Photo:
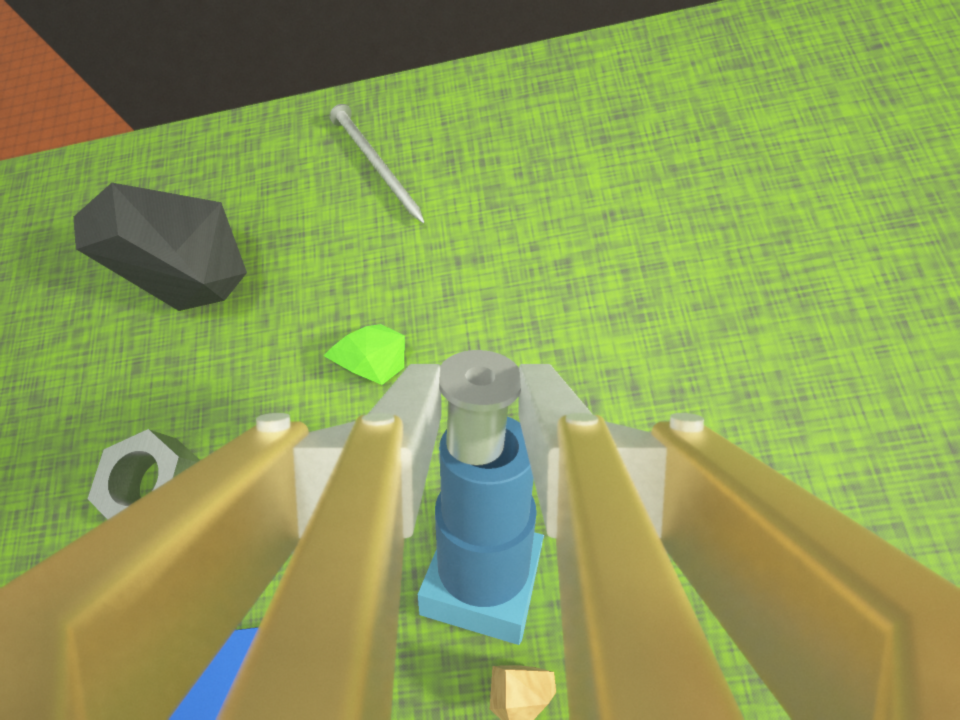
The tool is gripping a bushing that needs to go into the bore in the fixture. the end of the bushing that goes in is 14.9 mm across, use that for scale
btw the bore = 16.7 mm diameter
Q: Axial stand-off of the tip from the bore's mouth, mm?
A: 4.0 mm

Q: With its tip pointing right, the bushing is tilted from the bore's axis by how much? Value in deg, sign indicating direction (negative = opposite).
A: -2

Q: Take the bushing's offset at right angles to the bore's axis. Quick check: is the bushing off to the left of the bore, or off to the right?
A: It's off to the left.

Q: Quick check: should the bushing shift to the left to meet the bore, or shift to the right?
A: It should shift to the right.

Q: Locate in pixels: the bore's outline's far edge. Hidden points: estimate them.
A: (488, 423)

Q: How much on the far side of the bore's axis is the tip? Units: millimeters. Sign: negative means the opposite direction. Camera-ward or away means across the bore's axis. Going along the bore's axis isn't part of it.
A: -3.1

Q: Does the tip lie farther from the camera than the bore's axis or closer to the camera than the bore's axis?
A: Closer

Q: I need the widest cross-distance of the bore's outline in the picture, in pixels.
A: 62

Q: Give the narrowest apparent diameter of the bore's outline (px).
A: 45

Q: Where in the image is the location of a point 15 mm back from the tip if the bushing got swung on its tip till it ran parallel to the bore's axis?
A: (475, 399)

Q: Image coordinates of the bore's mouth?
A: (487, 445)

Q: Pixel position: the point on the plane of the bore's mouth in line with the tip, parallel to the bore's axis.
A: (474, 453)
